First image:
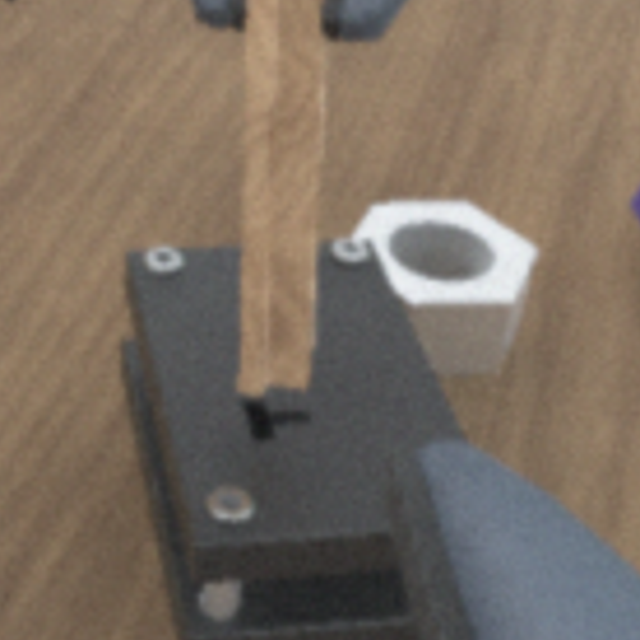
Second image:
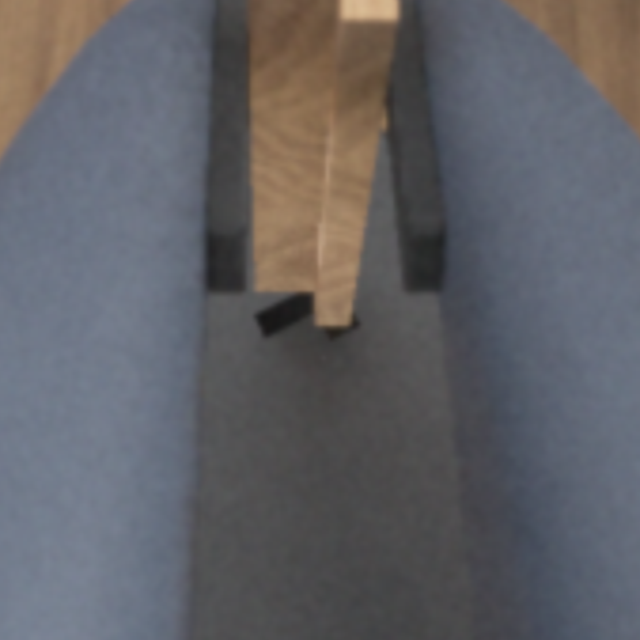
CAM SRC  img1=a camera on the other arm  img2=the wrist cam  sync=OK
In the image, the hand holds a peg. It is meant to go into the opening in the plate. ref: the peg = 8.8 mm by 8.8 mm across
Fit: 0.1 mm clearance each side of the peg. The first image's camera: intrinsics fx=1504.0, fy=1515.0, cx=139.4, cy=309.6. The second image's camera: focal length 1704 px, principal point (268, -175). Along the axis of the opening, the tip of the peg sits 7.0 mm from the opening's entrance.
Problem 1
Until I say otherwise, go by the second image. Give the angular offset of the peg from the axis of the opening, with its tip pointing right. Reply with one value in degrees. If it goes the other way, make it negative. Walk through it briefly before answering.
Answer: Tip at (301, 279)
50 mm back along its center line: (313, 79)
If it were straight, that would be at (256, 43)
The difference has a component of 49.0 px right
At about 14.2 px/mm, that's 49.0 / 14.2 = 3.5 mm
Its top leans asin(3.5 / 50) = 4° that way, so its tip points left
So: -4
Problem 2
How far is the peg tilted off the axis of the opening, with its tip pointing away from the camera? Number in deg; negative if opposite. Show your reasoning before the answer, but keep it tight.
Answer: If it were straight, the peg would be seen about 19° from end-on
It's seen about 16° from end-on
Its top leans 19 - 16 = 3° toward the camera, so its tip points away from the camera
So: 3
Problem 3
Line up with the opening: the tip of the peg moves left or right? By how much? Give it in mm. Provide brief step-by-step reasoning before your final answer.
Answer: Tip at (301, 279), opening at (299, 305)
Gap along the axis ≈ 7.0 mm
Pushed straight in, it lands at (306, 303)
Its miss has a component of 7.1 px right
Scale that way ≈ 10.15 px/mm
Offset = 7.1 / 10.15 = 0.7 mm
So: 0.7 mm left
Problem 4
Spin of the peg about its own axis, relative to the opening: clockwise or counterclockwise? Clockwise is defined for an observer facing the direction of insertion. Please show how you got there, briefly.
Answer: Across its tip, its midline runs from (255, 279) to (347, 279)
Matched to the opening, that would run from (260, 299) to (342, 259)
So it's rolled about 26° clockwise
So: Clockwise
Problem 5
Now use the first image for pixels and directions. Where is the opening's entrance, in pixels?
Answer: (277, 418)
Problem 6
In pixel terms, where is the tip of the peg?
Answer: (277, 379)
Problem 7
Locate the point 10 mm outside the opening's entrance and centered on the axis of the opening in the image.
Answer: (284, 363)
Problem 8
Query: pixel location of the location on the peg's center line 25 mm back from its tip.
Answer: (283, 222)
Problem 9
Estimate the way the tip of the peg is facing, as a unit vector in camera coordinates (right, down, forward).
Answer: [0.02, 0.85, 0.53]
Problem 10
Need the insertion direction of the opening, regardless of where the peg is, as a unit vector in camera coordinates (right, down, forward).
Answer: [-0.04, 0.80, 0.59]
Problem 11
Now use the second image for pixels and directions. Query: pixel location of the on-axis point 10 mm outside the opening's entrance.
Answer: (292, 271)
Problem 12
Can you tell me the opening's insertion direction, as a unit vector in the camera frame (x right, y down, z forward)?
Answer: [0.08, 0.55, 0.83]
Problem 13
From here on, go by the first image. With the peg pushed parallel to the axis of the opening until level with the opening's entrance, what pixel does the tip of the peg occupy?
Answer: (273, 418)
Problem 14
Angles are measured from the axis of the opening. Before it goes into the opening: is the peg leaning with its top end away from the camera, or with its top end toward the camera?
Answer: away
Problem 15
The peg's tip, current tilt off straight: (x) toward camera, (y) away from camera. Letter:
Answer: x
